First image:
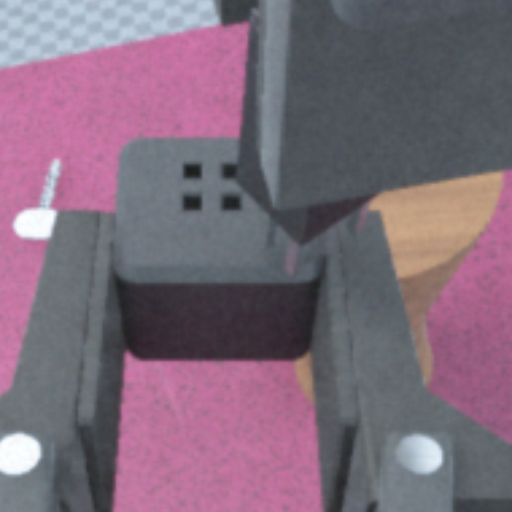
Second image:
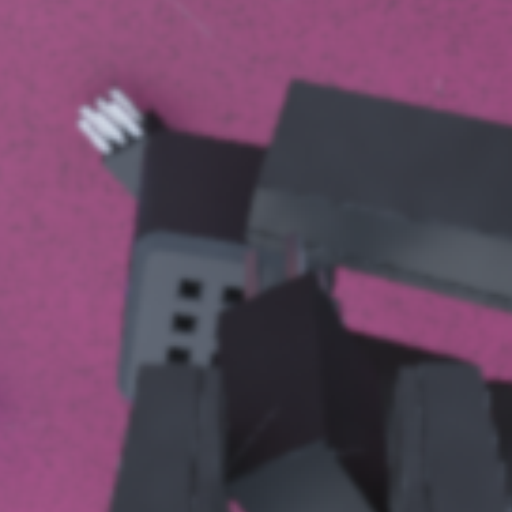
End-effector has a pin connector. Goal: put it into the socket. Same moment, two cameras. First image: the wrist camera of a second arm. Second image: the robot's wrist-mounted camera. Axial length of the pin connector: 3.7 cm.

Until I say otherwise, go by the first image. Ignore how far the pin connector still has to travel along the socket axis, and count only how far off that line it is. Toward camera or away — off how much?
7.8 mm toward the camera.
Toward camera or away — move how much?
7.8 mm away from the camera.
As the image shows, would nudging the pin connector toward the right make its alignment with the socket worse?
Yes
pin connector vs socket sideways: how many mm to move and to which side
10.3 mm, left
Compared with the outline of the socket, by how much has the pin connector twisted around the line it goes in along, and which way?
Anticlockwise, 39°.
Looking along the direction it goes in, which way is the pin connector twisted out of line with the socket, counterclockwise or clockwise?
It's twisted 39° counterclockwise out of line.
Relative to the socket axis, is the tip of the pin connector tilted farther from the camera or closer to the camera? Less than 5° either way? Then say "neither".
neither
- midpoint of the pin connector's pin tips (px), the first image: [310, 235]
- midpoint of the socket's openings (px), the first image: [232, 185]
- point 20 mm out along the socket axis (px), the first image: [234, 71]
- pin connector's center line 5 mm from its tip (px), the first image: [315, 211]
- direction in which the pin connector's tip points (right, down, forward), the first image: [-0.04, 0.49, 0.87]
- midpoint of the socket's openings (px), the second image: [206, 327]
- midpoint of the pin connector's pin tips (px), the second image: [294, 280]
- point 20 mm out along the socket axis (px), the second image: [200, 449]
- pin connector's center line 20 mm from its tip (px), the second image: [303, 398]
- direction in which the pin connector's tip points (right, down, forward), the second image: [-0.06, -0.75, 0.66]
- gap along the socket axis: 1.0 mm
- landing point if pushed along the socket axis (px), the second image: [294, 274]
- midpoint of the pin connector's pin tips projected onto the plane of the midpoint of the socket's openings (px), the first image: [309, 240]
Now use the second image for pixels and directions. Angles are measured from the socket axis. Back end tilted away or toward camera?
toward
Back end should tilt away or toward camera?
away
